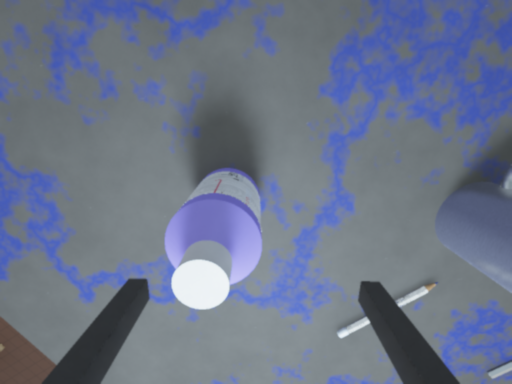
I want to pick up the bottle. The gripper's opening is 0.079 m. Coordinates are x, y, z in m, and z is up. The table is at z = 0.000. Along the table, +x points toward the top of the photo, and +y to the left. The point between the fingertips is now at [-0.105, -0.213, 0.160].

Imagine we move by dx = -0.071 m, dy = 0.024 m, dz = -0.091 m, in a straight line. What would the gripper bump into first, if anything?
Nothing

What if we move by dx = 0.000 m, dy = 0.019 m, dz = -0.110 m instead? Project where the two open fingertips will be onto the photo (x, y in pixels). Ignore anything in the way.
[180, 198] and [281, 199]

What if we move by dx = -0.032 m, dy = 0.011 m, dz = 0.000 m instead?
[131, 354] and [323, 356]
